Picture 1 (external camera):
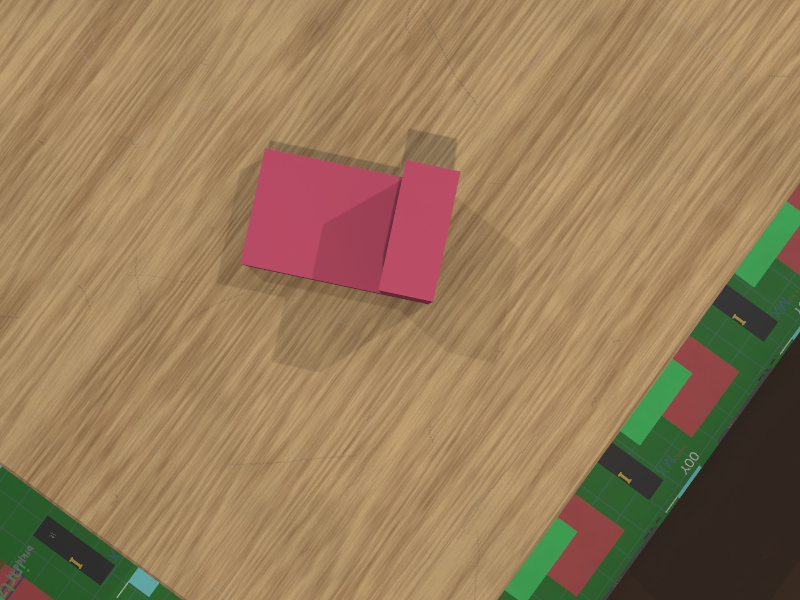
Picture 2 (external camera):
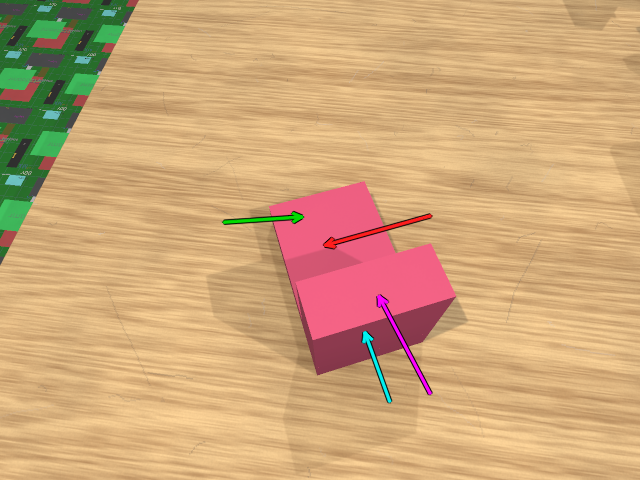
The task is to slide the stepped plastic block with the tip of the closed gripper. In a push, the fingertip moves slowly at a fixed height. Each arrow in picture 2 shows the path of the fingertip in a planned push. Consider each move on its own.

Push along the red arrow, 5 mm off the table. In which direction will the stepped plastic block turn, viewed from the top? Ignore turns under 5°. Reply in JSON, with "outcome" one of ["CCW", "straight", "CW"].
{"outcome": "CCW"}

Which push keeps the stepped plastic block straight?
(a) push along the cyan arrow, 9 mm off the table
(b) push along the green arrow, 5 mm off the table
(a)
